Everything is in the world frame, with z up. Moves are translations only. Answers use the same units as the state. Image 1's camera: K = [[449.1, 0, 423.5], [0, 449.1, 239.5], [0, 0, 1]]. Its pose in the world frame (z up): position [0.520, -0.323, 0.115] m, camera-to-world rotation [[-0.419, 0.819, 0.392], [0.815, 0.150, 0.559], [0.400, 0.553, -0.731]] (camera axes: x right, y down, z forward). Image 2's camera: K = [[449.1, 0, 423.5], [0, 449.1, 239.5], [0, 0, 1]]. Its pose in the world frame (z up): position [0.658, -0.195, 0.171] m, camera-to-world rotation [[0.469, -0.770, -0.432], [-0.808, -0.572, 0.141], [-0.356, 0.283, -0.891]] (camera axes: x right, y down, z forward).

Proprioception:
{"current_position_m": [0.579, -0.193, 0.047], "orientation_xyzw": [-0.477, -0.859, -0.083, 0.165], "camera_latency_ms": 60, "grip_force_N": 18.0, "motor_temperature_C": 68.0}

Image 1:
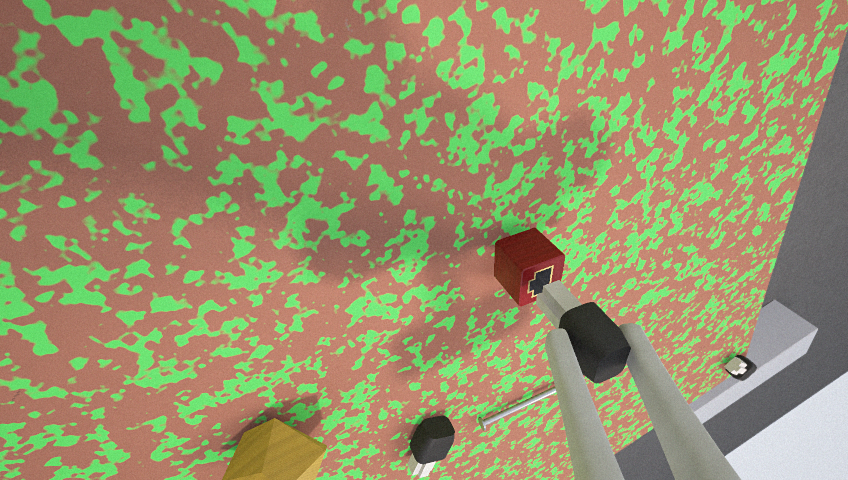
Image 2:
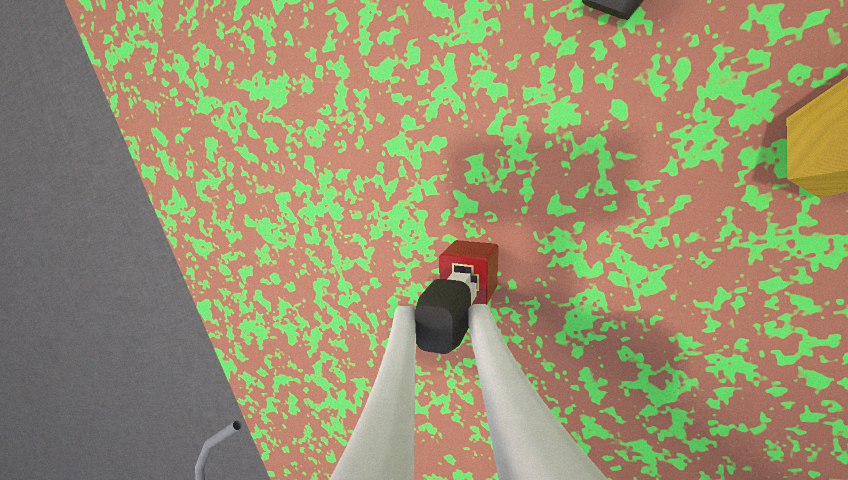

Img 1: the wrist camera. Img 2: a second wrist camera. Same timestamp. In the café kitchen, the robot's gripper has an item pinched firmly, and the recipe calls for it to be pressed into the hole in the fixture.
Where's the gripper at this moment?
[0.579, -0.193, 0.047]
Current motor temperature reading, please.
68.0 C
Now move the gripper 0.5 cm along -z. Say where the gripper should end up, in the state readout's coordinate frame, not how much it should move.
[0.579, -0.193, 0.042]
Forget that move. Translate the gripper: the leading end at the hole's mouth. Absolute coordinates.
[0.578, -0.192, 0.041]
